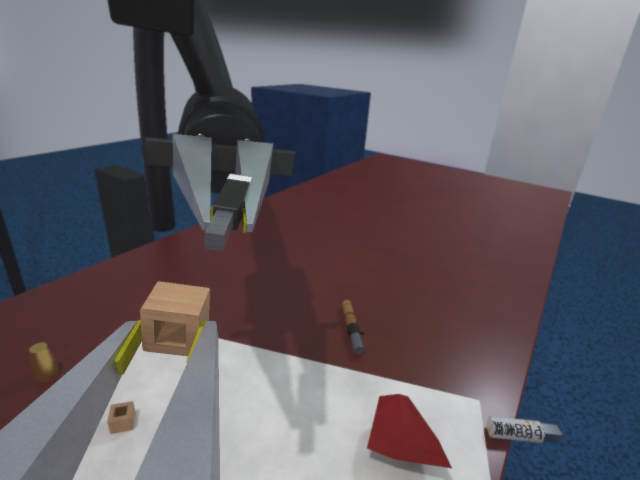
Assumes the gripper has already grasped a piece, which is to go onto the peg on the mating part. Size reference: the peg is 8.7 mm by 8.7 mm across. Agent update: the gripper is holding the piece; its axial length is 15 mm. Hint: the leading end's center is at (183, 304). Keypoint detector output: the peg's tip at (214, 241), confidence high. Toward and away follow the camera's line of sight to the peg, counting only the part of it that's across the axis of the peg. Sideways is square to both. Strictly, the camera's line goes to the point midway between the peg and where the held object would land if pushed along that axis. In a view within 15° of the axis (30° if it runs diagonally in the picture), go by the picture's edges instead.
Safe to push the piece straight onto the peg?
Yes. It's lined up and straight, so guide it straight on.

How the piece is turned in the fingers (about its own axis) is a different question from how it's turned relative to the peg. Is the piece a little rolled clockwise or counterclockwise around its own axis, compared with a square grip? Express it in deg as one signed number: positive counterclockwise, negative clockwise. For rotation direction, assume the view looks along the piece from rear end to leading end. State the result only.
-9

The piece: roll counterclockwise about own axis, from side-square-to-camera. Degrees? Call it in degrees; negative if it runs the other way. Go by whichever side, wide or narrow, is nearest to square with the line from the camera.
+19

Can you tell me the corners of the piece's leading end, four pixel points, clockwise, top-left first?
(156, 280), (210, 287), (208, 327), (158, 321)

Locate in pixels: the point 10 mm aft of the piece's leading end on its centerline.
(174, 323)

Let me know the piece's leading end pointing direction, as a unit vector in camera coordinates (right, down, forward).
[0.00, -0.47, 0.88]

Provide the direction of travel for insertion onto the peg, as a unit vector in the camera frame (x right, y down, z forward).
[0.00, -0.47, 0.88]

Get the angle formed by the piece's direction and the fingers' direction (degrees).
0 degrees

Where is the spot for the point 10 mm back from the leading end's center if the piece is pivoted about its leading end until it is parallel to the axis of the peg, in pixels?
(174, 323)

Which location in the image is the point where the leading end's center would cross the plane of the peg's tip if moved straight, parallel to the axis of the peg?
(213, 241)
